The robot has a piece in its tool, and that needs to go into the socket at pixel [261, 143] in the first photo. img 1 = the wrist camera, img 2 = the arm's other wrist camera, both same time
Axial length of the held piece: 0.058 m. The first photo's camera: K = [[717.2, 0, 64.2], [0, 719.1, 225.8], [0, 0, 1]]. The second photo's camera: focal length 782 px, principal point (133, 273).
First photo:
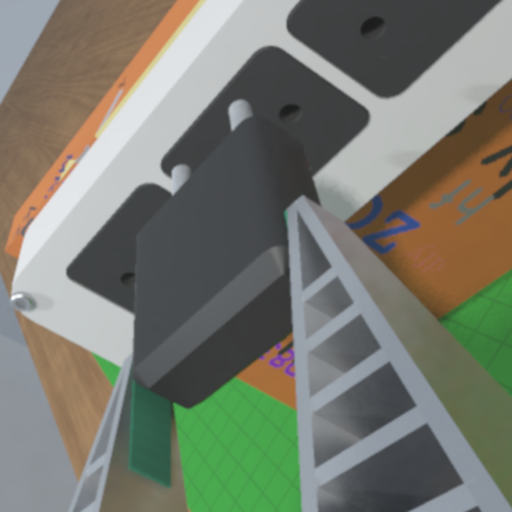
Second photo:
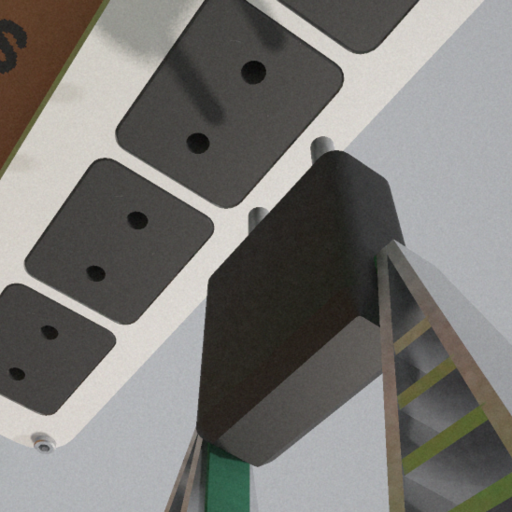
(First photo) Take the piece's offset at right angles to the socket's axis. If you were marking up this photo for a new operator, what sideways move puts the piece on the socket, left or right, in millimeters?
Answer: Right, 11 mm
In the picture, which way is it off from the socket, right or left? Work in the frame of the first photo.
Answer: left
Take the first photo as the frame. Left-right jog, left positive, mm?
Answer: -11 mm
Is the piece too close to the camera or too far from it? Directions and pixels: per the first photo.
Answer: Too close
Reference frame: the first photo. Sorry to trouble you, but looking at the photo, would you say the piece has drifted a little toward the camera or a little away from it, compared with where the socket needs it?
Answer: toward
